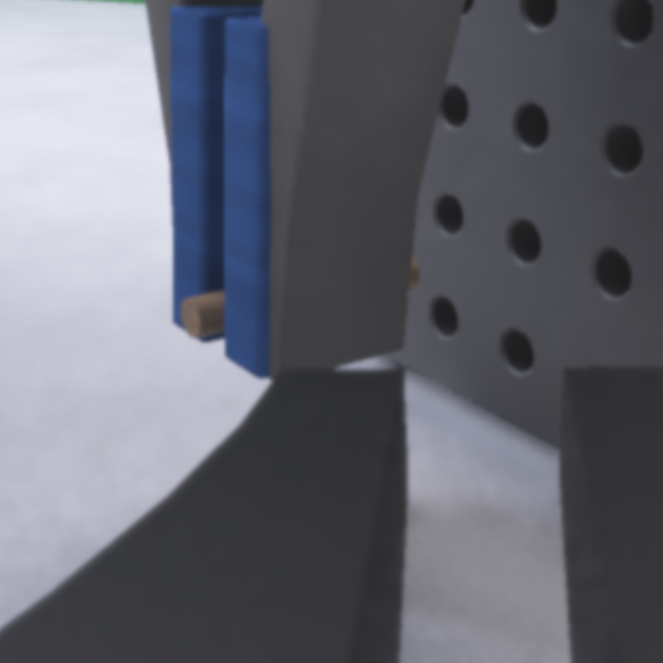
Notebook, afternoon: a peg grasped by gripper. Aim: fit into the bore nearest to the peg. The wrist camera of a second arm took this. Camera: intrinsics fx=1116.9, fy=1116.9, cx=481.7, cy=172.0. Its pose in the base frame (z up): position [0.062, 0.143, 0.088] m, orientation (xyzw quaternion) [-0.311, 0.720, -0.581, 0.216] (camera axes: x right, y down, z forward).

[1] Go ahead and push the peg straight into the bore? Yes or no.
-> Yes. It's lined up and straight, so push it straight in.
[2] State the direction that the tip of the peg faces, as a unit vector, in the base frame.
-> [-0.07, -1.00, 0.00]
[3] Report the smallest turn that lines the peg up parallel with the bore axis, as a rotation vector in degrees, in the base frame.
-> [0, 0, 0]
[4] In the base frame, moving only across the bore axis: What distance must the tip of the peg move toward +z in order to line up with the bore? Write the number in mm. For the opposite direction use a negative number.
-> 0.6
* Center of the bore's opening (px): [523, 242]
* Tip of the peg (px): [408, 271]
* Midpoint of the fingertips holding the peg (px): [287, 332]
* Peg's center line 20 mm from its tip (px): [295, 295]
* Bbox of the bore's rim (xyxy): [508, 220, 538, 263]
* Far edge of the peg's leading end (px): [398, 273]
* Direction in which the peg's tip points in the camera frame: [0.75, -0.11, 0.66]
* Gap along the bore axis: 23.9 mm
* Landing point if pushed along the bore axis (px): [523, 245]
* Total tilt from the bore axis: 0 degrees
